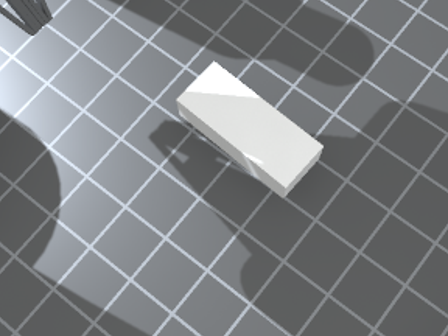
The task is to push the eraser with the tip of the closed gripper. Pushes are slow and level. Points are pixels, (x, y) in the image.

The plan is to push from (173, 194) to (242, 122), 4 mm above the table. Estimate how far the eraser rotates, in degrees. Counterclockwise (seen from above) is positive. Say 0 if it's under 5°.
-33
